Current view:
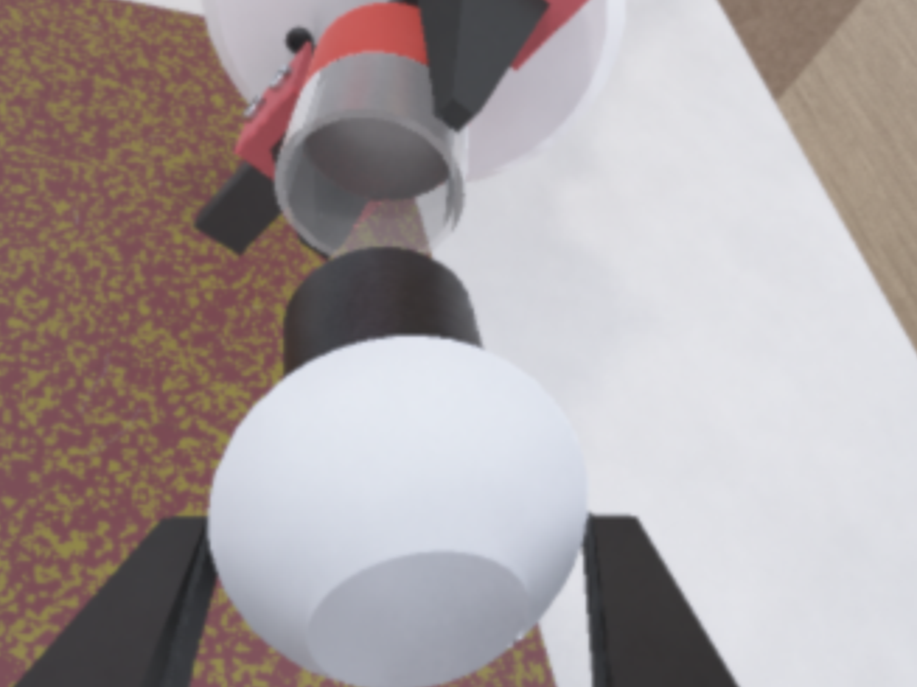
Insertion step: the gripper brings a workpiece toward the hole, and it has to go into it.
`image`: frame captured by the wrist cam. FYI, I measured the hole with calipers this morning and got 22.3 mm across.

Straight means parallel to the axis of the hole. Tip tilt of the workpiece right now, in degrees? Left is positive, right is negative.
+10°

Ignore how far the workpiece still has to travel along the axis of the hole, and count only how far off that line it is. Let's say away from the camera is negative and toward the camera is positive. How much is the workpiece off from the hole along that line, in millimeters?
+5.2 mm

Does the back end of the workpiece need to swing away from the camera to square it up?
Yes

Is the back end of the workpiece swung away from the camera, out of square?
No

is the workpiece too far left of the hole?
no

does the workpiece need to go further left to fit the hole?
yes

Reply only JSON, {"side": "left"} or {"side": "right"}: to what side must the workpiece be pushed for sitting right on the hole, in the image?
{"side": "left"}
